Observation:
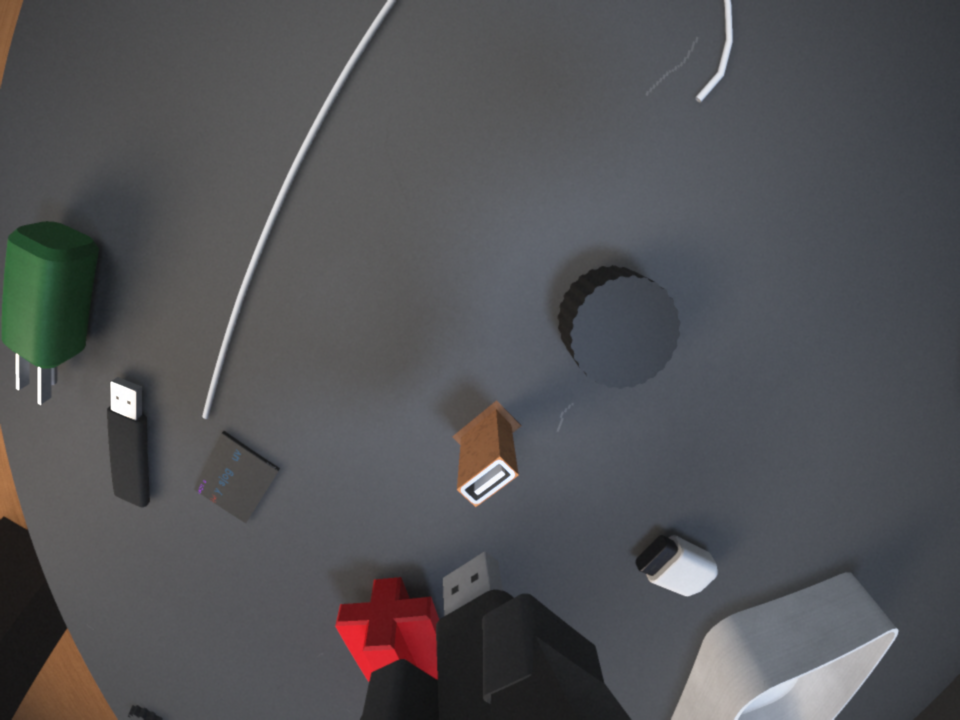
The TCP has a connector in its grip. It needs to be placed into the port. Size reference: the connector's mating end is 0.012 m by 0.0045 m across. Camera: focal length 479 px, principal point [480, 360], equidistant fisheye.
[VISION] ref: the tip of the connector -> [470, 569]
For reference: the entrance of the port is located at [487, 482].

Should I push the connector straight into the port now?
No. Tilt the connector's tail end 5° left and 5° toward the camera, pivoting on its leading end. Move the connector 4 mm right and 4 mm toward the camera. Then slide it straight in.
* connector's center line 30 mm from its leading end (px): [483, 690]
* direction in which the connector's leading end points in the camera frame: [-0.09, -0.37, 0.93]
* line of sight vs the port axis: 32°
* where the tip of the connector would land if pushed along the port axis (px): [472, 494]
